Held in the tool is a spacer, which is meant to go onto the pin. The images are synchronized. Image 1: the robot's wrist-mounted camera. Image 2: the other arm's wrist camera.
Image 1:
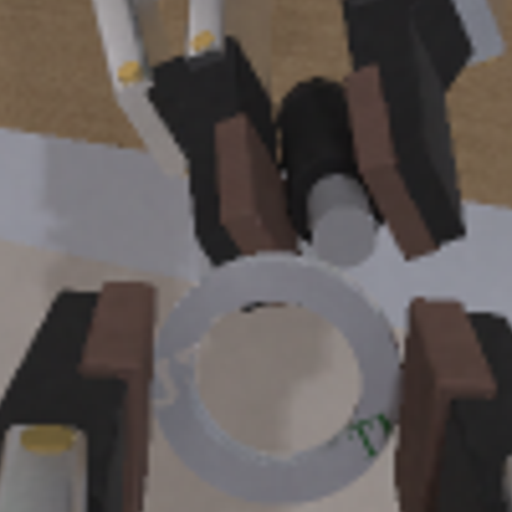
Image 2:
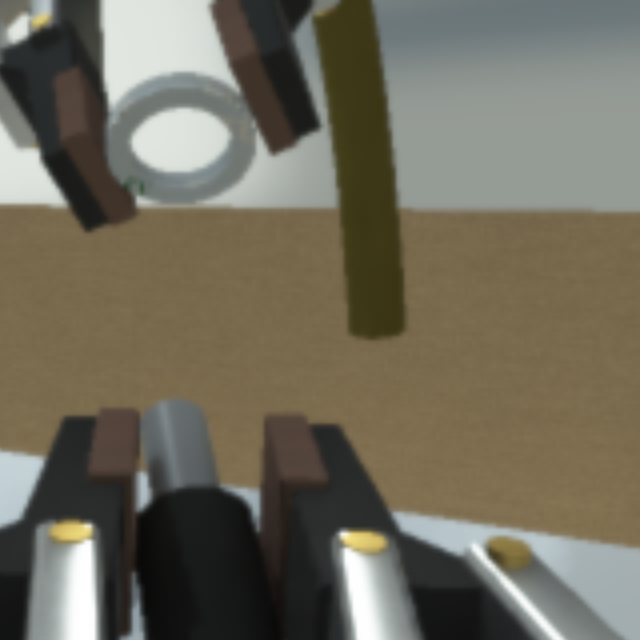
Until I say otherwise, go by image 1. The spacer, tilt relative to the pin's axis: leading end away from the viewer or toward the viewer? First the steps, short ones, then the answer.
Leading end at [278, 373]
10 mm back along its center line: [269, 399]
If it were straight, that would be at [280, 407]
The difference has a component of 9.0 px toward the viewer
At about 8.64 px/mm, that's 9.0 / 8.64 = 1.0 mm
Its rear end leans asin(1.0 / 10) = 6° that way, so its leading end points away from the viewer
Answer: away
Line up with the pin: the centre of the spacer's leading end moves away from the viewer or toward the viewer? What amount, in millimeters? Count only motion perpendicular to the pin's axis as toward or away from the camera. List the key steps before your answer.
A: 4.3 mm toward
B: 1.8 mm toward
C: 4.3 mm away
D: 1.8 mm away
Image 1: leading end at [278, 373], pin at [345, 237]
Image 2: leading end at [181, 149], pin at [173, 423]
Let g be the gap along the axis, d the offset away from image 1's camera, and s the offset to the right in image 1
s ≈ -11.1 mm
In image 1 it looks 13.5 mm out along the axis: 0.29 g + 0.95 d + 0.08 s = 13.5
In image 2 it looks 49.5 mm out along the axis: 0.72 g - 0.69 d - 0.06 s = 49.5
Solving: g = 63.7 mm, d = -4.3 mm
Answer: C
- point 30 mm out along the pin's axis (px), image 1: [359, 300]
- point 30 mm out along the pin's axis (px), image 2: [149, 296]
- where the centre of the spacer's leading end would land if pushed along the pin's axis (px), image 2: [240, 384]
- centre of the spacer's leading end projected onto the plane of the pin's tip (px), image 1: [269, 219]
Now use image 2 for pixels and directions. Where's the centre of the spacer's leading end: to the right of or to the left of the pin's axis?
right
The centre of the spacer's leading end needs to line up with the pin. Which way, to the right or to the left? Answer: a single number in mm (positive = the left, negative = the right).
10.9
